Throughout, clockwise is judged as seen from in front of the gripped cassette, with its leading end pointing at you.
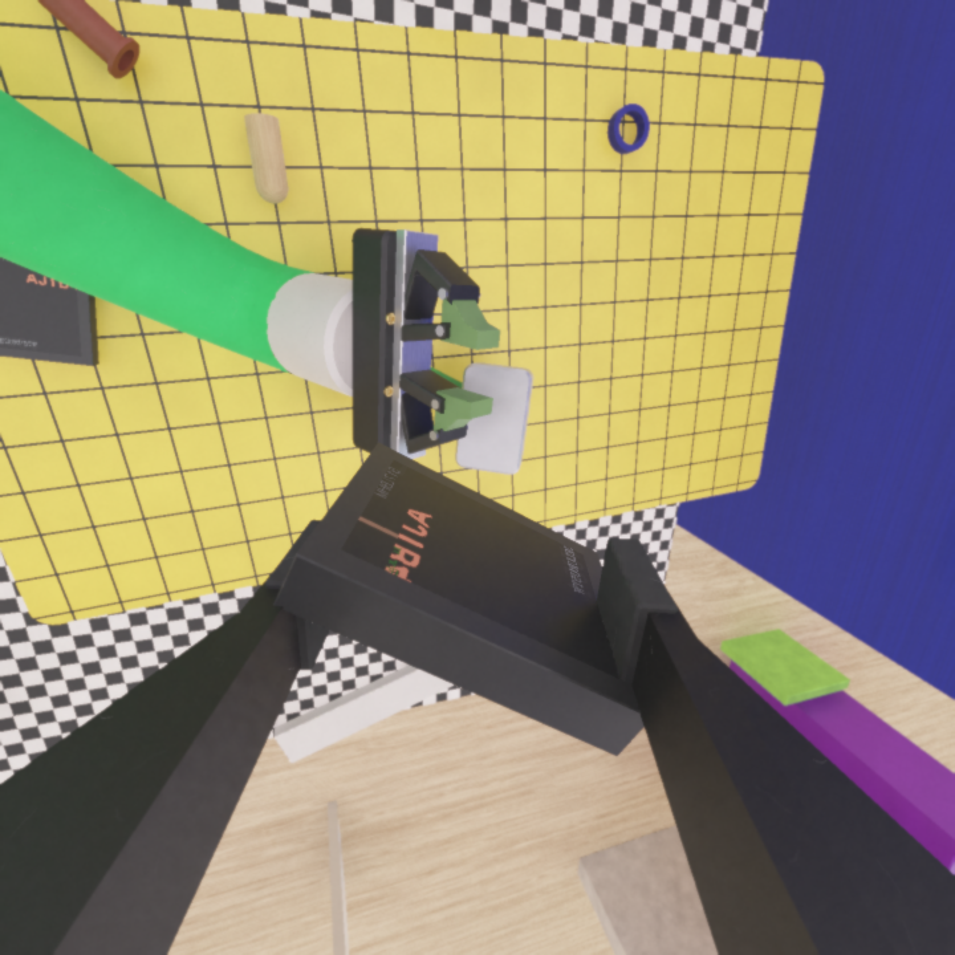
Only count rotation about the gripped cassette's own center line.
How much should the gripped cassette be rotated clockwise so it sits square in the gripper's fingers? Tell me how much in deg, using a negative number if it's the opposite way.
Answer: 24.7
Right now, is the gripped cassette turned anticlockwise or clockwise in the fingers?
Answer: Anticlockwise
